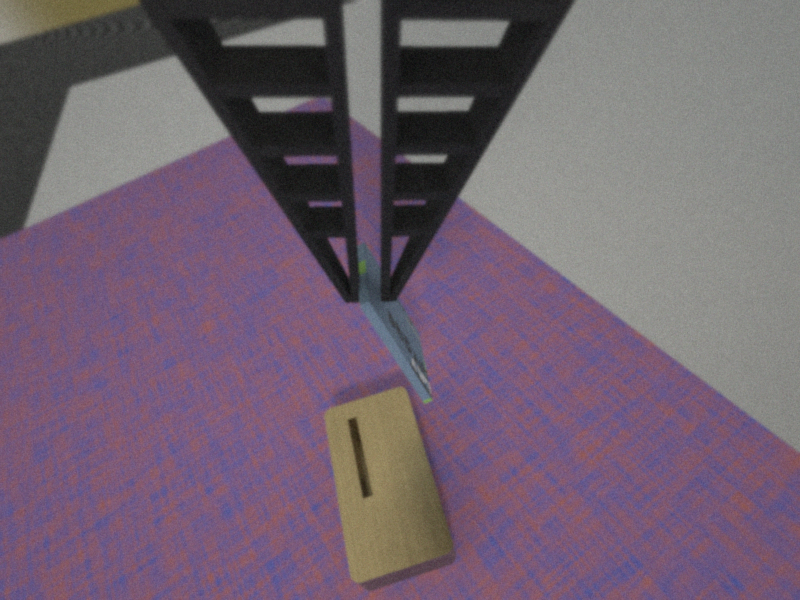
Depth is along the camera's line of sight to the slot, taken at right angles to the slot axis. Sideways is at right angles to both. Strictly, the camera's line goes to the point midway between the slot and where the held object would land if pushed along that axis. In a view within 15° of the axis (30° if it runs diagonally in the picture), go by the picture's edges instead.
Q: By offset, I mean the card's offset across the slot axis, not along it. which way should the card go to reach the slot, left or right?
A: left
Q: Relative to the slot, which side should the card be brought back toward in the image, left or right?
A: Left
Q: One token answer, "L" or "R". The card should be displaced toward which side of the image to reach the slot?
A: L
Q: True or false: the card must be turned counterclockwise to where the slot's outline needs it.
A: True
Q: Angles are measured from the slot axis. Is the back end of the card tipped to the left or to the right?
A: left
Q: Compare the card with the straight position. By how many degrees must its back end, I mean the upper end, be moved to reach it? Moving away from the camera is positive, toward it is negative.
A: -16.6°
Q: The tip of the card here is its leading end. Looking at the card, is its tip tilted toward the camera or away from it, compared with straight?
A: toward
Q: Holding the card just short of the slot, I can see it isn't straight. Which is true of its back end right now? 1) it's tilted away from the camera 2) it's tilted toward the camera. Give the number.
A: 1
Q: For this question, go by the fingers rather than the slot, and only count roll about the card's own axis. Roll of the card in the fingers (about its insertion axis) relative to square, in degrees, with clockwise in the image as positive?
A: -1.8°
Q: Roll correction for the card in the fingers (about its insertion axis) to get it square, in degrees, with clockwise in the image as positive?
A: 1.8°
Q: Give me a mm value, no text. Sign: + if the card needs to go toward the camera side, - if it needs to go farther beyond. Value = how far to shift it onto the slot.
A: 0.6
